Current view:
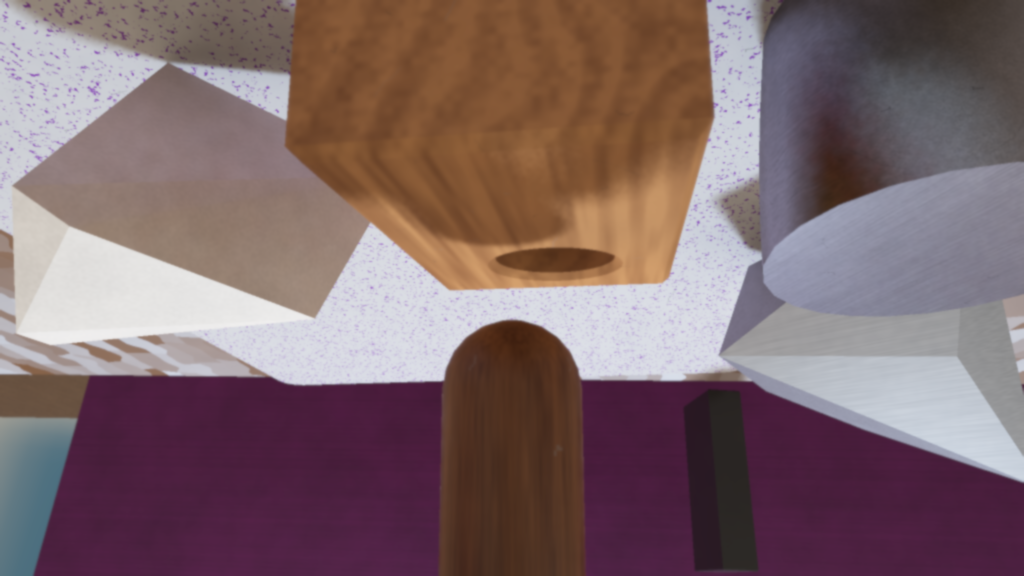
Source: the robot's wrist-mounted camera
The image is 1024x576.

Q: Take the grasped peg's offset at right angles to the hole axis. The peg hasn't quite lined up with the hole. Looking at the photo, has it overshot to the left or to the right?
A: It has overshot to the left.
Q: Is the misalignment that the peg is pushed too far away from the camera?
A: No
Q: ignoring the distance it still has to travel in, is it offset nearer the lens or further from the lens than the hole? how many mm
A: nearer the lens, 14.1 mm
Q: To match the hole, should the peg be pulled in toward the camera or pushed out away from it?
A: Pushed out
